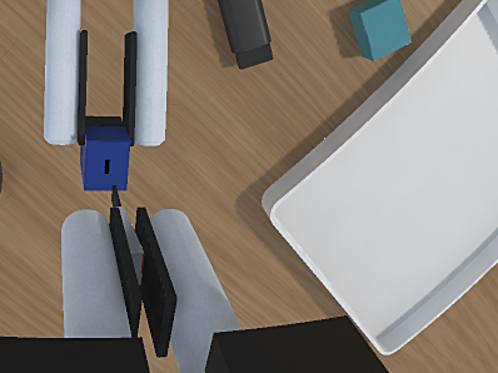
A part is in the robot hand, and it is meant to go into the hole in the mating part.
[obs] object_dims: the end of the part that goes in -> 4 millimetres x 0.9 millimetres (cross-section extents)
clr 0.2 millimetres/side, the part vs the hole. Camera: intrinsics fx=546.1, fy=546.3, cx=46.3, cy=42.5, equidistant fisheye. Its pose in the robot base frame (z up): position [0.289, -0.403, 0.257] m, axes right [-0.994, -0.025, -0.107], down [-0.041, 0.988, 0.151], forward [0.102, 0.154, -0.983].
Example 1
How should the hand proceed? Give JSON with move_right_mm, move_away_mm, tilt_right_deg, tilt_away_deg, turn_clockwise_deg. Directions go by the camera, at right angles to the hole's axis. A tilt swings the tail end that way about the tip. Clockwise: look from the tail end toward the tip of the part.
{"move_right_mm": 0.0, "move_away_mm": 0.0, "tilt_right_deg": 0, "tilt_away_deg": 0, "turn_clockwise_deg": 0}

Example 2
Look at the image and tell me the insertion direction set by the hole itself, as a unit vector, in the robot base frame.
[0.10, -0.02, -0.99]

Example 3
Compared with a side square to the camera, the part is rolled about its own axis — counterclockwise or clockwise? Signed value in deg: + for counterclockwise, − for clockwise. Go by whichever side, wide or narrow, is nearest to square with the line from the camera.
-16

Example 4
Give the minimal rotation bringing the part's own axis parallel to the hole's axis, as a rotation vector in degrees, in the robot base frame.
[0, 0, 0]
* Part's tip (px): (113, 192)
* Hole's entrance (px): (107, 166)
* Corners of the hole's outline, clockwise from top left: (105, 159), (109, 159), (108, 174), (104, 174)
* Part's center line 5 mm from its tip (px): (115, 201)
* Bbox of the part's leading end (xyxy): [111, 184, 115, 199]
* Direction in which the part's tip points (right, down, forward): [0.01, -0.17, 0.98]
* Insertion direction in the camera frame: [0.01, -0.17, 0.98]

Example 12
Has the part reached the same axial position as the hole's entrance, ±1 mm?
No
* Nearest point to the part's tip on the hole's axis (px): (113, 192)
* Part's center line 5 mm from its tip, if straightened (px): (115, 201)
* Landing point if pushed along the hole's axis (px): (107, 166)
